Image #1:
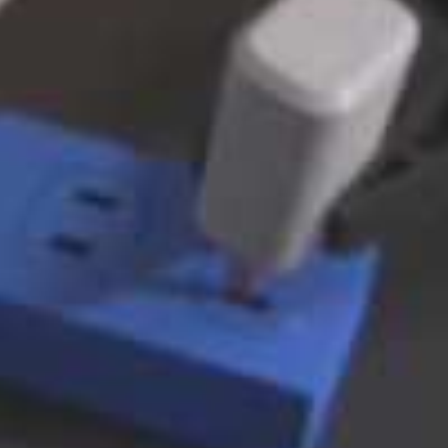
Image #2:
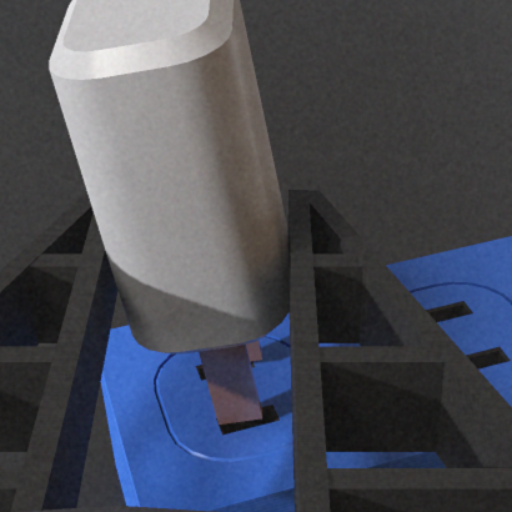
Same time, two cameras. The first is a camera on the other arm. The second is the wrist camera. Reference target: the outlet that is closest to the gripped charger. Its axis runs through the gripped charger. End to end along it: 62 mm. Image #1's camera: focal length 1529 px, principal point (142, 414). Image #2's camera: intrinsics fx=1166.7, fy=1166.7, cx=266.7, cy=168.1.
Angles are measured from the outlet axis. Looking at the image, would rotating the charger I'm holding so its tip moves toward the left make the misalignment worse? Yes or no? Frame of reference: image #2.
No

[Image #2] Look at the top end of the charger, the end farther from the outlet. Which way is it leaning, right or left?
Left

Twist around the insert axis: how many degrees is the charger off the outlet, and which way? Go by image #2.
16.6°, clockwise

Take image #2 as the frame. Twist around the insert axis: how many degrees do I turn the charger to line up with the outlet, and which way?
16.6°, counterclockwise

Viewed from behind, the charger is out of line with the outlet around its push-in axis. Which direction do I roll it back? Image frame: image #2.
Counterclockwise

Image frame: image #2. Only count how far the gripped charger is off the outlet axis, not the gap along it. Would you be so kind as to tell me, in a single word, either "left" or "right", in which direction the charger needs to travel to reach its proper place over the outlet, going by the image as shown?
left

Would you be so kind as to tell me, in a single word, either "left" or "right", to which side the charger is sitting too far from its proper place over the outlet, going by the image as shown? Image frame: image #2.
right
